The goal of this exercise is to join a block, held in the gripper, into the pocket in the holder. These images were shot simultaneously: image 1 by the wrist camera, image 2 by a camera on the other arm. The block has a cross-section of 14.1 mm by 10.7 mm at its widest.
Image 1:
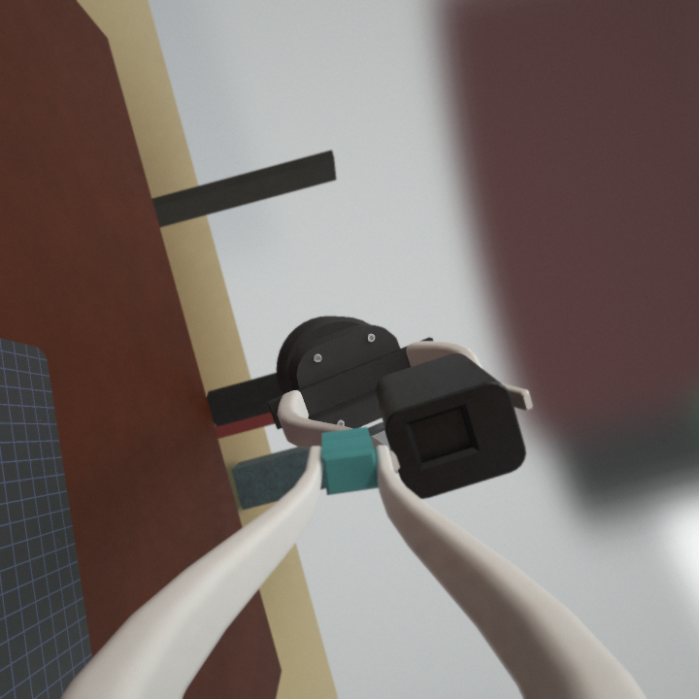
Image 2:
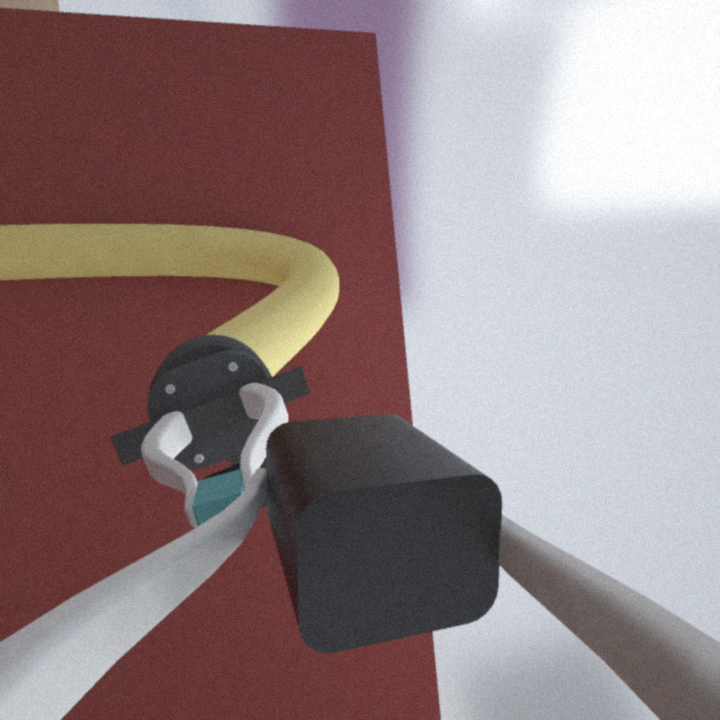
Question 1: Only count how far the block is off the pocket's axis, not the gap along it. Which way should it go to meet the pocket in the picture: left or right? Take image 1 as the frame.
Right

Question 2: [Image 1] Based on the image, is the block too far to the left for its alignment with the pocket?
Yes

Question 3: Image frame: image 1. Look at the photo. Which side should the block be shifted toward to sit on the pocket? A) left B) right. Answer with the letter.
B

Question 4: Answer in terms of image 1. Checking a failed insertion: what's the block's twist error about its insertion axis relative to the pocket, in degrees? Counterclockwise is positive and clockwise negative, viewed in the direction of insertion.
-11.3°

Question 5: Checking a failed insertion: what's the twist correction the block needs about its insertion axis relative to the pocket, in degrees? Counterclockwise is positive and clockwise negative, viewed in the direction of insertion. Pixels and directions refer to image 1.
11.3°

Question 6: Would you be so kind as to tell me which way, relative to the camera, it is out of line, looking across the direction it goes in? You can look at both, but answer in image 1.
Toward the camera

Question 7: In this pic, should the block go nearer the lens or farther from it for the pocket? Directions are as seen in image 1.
Farther

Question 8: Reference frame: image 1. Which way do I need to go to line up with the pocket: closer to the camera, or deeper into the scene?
Deeper into the scene.

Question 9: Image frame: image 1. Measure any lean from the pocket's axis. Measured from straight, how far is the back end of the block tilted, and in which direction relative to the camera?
2.2°, toward the camera

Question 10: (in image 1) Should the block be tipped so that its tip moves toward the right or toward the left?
Its tip should move toward the right.

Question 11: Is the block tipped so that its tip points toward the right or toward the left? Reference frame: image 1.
Its tip points toward the left.

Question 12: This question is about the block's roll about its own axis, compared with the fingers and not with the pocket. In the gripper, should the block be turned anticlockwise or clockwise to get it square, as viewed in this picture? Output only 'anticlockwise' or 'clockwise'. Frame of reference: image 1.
clockwise
